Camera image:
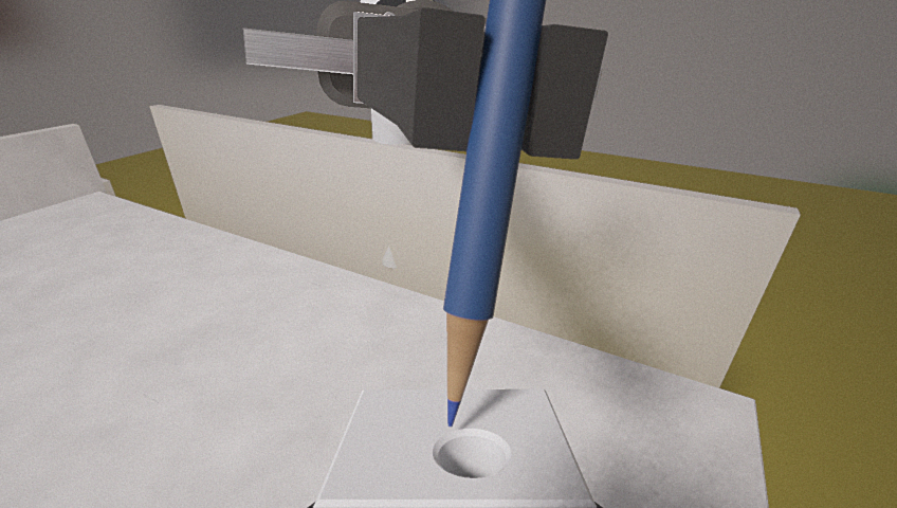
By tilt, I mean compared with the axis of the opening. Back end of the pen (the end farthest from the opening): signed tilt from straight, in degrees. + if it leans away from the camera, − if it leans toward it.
4°

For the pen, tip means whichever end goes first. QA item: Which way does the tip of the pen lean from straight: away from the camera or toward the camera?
The tip leans 4° toward the camera.

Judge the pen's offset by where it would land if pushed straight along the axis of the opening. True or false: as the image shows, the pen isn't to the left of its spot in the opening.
False

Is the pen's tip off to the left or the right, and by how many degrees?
The left, 9°

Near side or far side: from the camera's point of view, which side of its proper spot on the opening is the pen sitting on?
Far side

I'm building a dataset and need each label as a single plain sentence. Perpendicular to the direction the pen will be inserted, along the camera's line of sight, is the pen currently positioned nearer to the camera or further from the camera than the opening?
It is positioned further from the camera.

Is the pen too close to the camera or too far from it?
Too far
